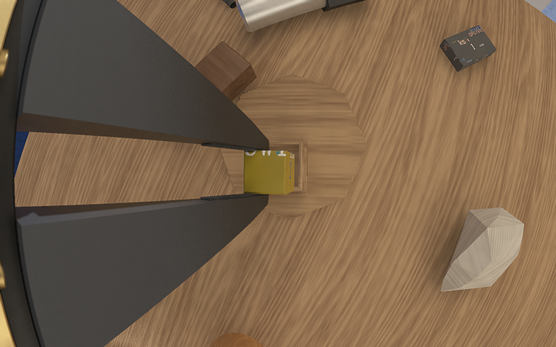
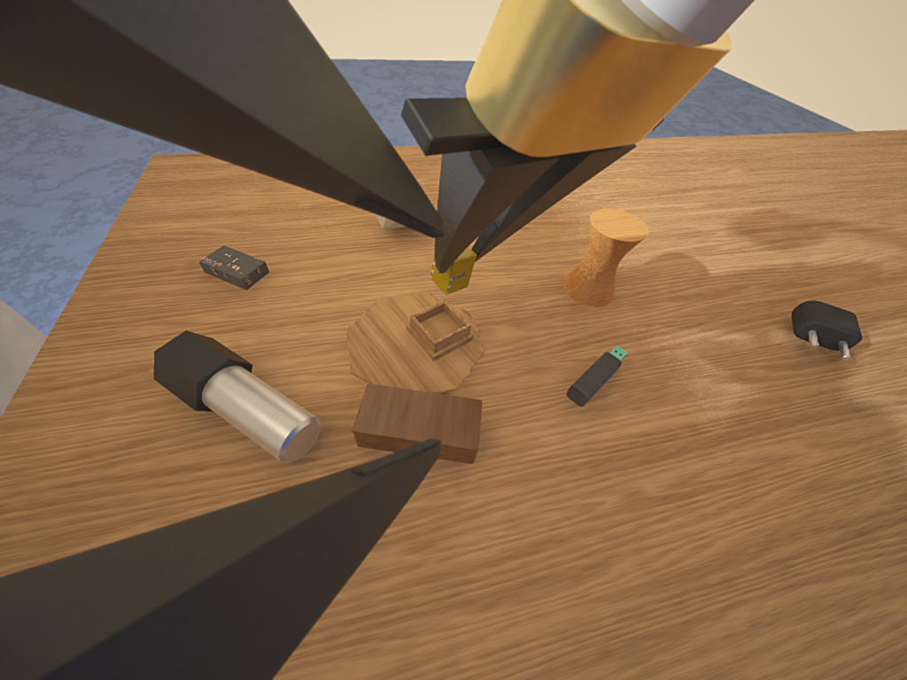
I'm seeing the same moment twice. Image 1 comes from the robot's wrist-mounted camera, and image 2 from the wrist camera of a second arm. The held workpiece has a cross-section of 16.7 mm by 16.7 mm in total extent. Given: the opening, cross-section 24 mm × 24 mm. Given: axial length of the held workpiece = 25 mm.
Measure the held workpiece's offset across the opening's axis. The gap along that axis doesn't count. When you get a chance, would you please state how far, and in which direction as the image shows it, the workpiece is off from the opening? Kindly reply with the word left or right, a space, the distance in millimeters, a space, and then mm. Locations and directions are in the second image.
right 3.6 mm
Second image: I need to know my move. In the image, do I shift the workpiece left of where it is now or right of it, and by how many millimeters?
Left of it, 3.6 mm
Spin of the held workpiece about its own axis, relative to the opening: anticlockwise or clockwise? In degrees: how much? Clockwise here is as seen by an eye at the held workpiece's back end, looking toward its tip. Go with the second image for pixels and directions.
0°
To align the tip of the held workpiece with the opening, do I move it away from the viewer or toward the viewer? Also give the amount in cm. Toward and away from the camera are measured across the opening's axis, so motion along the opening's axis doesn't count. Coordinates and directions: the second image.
toward, 0.73 cm
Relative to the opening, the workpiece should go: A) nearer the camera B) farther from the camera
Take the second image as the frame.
A
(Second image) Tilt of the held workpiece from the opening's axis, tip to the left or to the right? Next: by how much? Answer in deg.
left, 7°
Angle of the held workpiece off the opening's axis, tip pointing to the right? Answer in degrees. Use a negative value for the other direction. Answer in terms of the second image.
-7
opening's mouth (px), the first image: (277, 164)
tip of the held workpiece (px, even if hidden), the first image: (276, 172)
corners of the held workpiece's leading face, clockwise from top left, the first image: (261, 156), (293, 156), (292, 189), (260, 188)
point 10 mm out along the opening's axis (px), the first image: (274, 162)
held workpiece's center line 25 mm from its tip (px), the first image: (264, 172)
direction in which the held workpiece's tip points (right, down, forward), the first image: [0.19, 0.00, 0.98]
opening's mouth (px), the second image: (440, 320)
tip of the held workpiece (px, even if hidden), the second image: (448, 283)
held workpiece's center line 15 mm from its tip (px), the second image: (453, 263)
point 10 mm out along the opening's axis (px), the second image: (441, 309)
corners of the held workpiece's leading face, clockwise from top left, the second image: (431, 279), (451, 272), (465, 287), (445, 294)
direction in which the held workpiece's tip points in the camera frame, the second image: [-0.19, 0.64, 0.74]
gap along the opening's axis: 2.57 cm
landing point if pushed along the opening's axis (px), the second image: (446, 312)
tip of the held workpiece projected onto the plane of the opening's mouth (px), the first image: (282, 177)
